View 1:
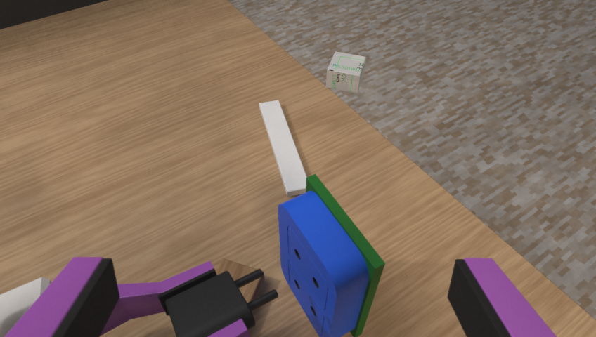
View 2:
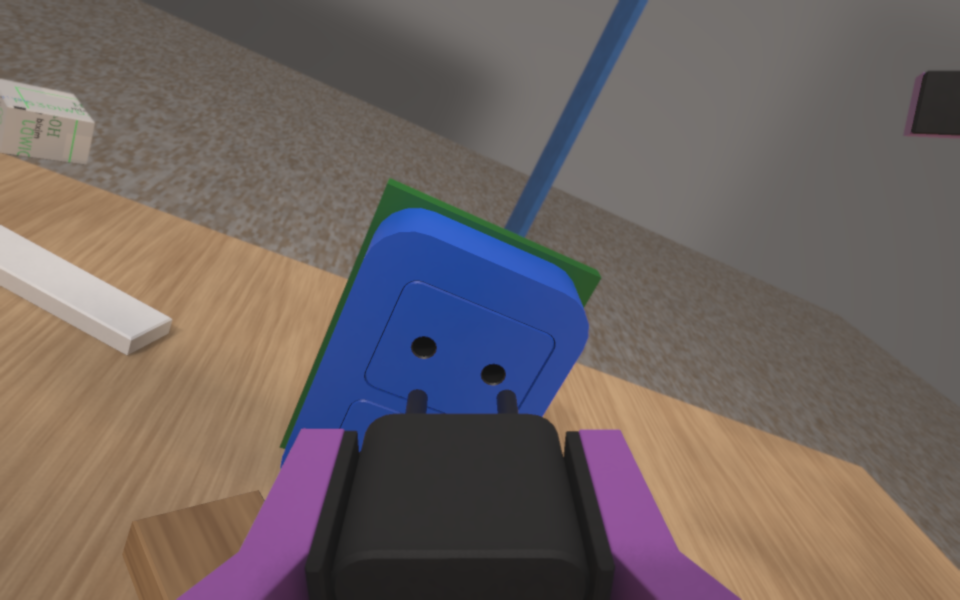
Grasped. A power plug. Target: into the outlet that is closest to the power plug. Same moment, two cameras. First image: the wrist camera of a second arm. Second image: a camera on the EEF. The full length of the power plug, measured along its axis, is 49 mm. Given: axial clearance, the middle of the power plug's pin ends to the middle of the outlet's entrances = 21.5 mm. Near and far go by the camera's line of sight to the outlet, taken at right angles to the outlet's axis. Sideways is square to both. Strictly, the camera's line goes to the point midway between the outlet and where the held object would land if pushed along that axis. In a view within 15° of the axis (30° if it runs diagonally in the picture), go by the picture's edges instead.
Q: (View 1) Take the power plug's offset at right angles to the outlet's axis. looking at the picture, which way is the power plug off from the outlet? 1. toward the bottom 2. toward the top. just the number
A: 2

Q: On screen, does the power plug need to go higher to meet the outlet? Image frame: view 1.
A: No

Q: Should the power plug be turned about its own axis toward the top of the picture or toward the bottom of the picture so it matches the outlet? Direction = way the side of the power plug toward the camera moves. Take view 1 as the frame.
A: Down

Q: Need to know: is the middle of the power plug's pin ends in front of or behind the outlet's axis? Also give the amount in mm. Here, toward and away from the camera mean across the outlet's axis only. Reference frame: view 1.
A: In front, 3 mm

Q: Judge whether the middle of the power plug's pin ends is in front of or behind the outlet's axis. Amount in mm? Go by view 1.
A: In front, 3 mm
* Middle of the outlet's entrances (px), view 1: [306, 268]
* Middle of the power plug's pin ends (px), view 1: [268, 281]
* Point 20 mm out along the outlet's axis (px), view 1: [272, 285]
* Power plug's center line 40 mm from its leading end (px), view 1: [193, 320]
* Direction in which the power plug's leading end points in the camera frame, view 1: [0.87, -0.37, 0.33]
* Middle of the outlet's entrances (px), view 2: [459, 361]
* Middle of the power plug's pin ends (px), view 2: [462, 396]
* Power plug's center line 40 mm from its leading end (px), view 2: [461, 541]
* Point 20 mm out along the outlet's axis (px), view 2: [458, 407]
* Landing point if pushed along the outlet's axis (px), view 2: [462, 347]
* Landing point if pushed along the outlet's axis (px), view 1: [305, 263]

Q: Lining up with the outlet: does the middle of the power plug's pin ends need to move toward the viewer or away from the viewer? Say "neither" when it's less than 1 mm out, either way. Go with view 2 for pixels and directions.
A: Away

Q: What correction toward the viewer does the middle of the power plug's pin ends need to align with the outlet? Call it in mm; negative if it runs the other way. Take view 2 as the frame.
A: -4
